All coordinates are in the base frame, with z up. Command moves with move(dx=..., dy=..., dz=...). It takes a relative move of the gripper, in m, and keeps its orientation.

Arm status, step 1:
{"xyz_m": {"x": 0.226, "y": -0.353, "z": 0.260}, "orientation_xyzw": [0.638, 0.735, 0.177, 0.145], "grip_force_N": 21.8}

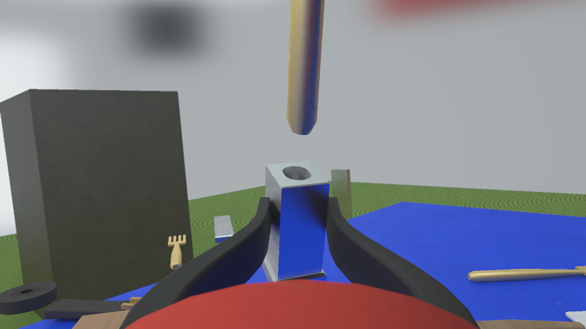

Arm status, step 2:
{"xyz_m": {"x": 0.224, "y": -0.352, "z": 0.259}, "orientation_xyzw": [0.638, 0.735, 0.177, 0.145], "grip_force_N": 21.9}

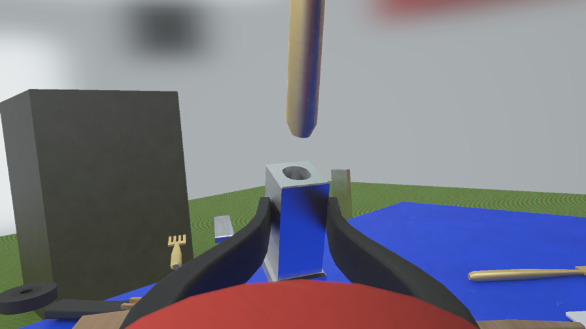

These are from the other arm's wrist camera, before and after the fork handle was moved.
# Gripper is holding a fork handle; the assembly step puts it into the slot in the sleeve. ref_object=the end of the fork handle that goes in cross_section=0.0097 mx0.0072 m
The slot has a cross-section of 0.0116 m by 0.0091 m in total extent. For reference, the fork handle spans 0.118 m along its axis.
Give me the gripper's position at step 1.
{"x": 0.226, "y": -0.353, "z": 0.260}
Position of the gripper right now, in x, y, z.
{"x": 0.224, "y": -0.352, "z": 0.259}
